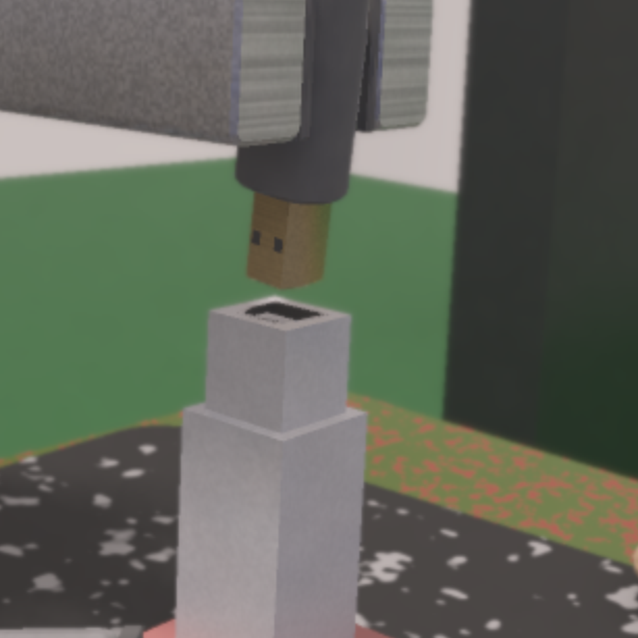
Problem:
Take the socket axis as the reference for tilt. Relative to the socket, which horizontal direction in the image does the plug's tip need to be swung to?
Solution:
Right
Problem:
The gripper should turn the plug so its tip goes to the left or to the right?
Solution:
So the tip goes to the right.
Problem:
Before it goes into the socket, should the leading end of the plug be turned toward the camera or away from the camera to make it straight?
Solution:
toward
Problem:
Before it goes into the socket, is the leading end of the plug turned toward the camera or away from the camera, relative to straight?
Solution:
away
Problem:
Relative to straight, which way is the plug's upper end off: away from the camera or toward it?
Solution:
Its upper end is off toward the camera.
